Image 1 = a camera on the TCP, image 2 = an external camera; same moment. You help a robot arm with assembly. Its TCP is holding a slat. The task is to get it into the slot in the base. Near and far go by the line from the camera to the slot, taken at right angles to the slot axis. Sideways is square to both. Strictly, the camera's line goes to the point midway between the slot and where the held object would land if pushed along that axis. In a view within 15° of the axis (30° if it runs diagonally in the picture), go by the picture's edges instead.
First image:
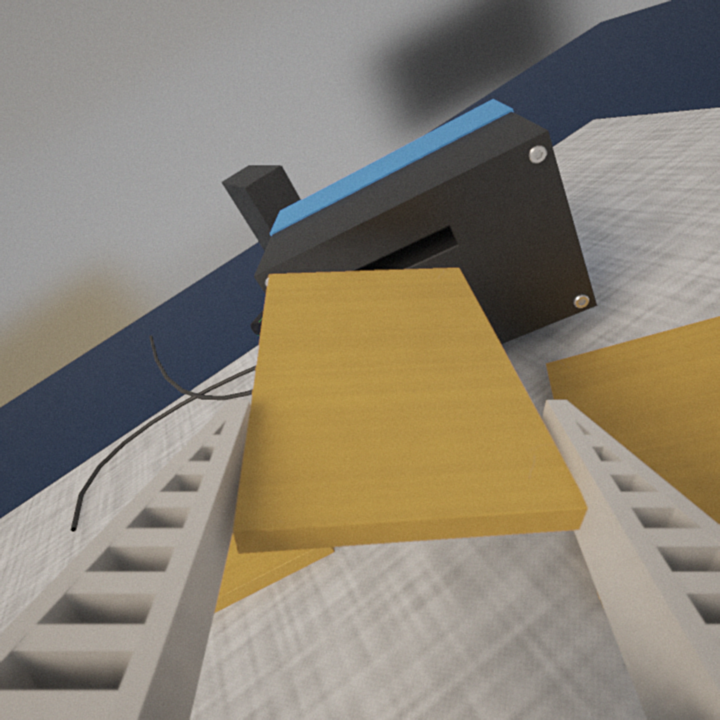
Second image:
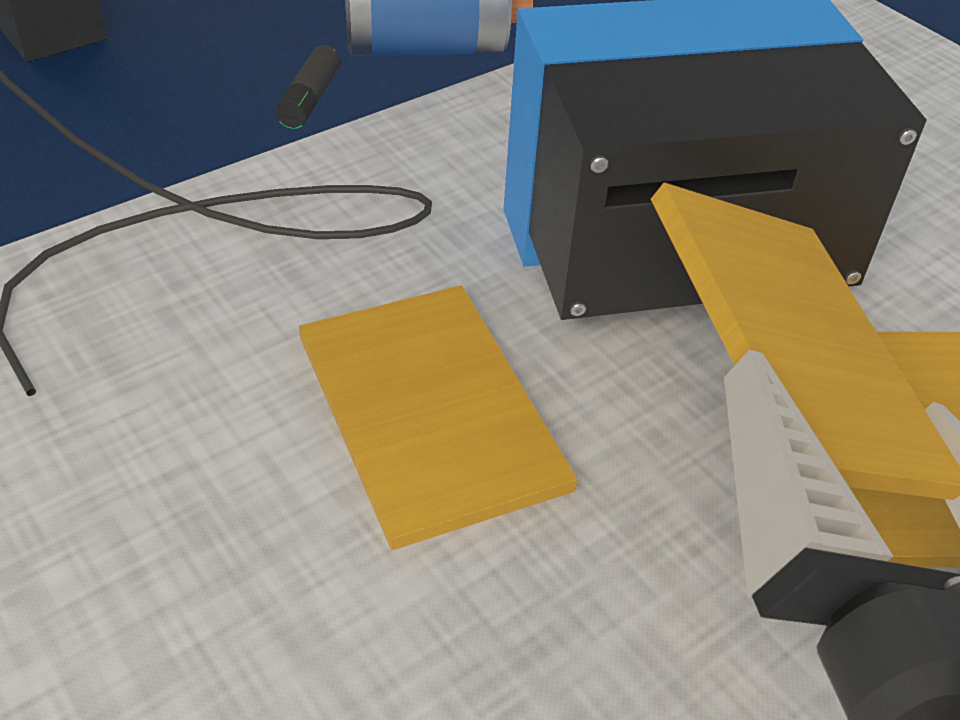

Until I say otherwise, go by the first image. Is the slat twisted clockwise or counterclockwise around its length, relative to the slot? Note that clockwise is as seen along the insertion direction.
Clockwise
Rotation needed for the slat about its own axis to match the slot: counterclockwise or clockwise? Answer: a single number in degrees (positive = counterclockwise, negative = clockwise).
+27
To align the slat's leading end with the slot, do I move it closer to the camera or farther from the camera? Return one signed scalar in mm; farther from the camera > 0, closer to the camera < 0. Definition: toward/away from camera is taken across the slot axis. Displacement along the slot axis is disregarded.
+8.0
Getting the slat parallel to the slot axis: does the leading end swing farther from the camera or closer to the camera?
Farther
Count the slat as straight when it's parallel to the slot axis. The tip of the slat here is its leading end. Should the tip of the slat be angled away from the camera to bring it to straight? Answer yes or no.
yes
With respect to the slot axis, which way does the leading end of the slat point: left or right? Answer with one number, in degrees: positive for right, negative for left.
-5
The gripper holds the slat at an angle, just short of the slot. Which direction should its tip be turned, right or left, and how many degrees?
Right, 5 degrees
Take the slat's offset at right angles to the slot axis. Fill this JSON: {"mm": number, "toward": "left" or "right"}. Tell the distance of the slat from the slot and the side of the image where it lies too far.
{"mm": 3.8, "toward": "left"}
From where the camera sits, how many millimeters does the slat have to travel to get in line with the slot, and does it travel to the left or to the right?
3.8 mm, to the right
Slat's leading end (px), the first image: (365, 279)
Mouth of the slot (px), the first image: (375, 272)
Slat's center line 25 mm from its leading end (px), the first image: (372, 317)
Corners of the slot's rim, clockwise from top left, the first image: (296, 298), (450, 225), (458, 244), (307, 314)
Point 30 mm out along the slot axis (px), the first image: (377, 307)
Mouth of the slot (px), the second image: (702, 188)
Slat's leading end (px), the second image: (735, 214)
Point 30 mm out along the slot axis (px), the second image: (736, 247)
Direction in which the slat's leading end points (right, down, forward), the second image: [-0.25, -0.77, 0.59]
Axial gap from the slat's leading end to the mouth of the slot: 24.6 mm
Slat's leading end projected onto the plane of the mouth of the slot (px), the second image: (707, 166)
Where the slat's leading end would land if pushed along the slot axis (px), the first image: (364, 253)
